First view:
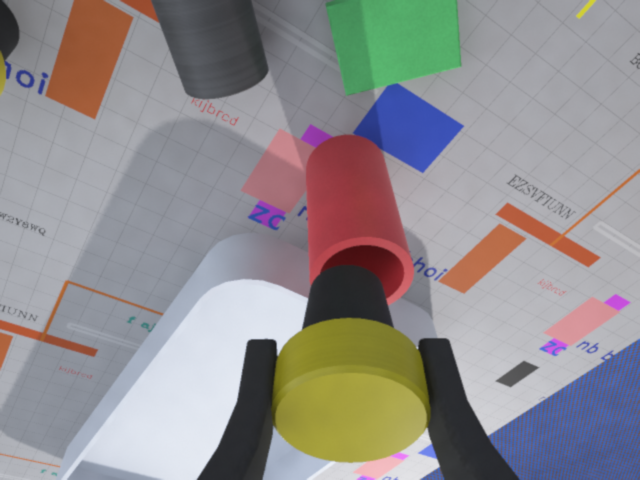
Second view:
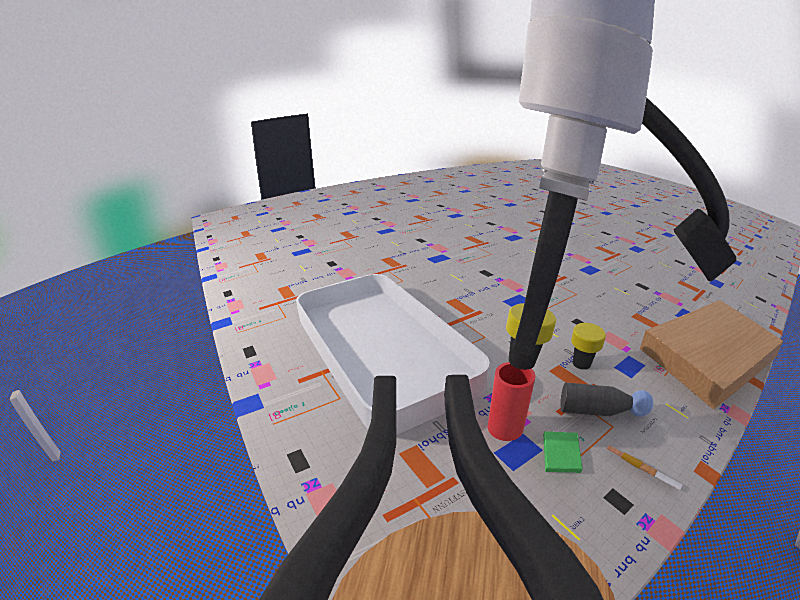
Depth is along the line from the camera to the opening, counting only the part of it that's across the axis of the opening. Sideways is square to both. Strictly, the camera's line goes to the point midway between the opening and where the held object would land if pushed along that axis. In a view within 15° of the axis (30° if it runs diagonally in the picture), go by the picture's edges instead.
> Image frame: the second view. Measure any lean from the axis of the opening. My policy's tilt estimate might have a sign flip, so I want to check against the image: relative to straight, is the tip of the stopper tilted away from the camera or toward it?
The tip is tilted toward the camera.

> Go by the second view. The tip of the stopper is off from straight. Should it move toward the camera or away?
away

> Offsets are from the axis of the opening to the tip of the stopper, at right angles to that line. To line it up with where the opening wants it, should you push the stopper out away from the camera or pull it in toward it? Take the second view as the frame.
Pull in

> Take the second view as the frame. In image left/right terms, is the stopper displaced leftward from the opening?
No

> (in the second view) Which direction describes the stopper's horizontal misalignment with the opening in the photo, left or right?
Right

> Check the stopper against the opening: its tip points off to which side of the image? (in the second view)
Left

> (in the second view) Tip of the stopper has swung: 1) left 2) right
1

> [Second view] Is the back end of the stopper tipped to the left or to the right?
right
